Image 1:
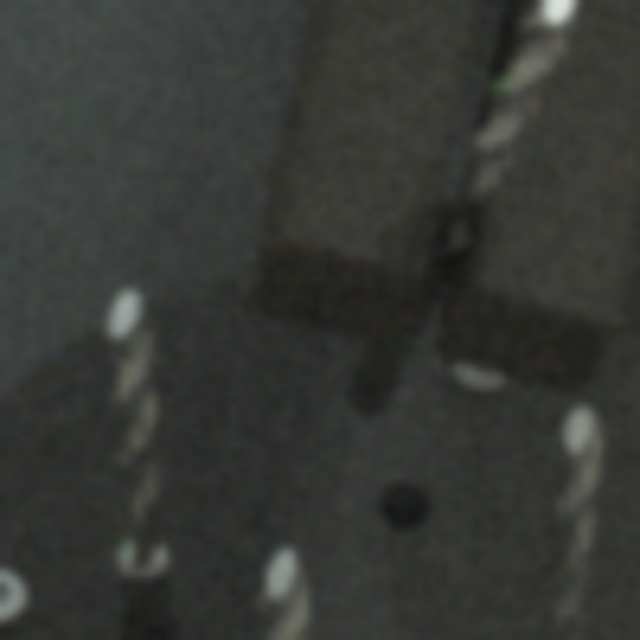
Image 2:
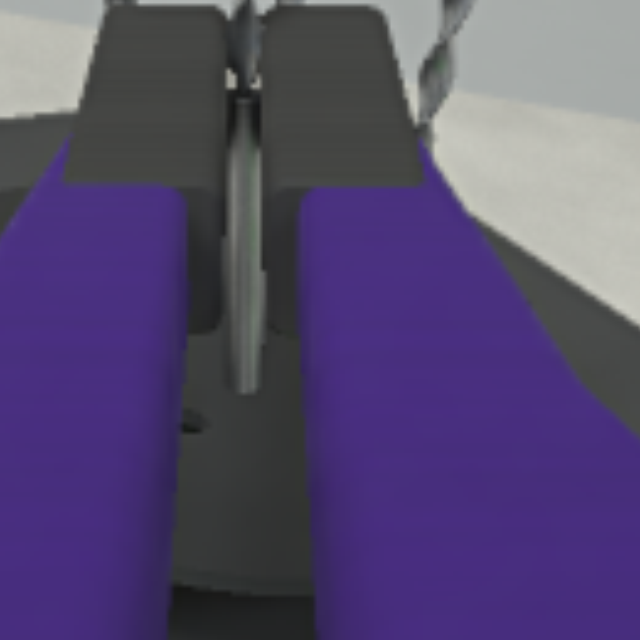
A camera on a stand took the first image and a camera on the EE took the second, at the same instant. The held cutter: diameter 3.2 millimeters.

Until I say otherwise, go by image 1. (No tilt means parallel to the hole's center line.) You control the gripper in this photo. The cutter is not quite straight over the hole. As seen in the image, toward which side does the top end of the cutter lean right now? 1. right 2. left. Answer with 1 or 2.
1

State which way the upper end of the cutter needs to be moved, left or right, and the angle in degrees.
Left, 11 degrees

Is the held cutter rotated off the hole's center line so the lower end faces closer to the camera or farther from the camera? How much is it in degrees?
Farther, 5 degrees

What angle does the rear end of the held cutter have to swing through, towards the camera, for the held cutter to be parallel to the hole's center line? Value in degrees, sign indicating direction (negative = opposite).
-5

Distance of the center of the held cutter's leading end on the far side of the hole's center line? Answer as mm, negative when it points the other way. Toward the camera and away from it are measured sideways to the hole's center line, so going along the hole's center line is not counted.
5

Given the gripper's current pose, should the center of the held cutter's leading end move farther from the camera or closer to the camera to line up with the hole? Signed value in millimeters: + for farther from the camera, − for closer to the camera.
-5

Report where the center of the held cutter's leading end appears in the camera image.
[368, 396]

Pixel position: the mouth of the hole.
[405, 506]

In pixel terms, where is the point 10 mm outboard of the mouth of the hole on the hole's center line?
[407, 438]

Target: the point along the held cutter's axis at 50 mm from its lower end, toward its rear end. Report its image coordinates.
[528, 64]

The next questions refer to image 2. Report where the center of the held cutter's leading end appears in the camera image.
[242, 387]

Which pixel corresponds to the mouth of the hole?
[186, 420]

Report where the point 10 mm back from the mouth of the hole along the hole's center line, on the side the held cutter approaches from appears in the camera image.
[209, 322]

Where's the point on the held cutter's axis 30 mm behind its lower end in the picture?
[244, 45]

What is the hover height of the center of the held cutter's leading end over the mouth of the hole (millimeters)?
7 mm

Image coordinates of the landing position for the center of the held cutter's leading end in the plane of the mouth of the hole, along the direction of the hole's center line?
[225, 457]

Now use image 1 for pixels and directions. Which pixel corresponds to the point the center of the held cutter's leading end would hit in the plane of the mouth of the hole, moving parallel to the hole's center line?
[367, 444]

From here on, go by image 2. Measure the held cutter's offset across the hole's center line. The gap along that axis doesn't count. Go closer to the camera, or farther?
Farther.

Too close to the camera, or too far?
Too close.
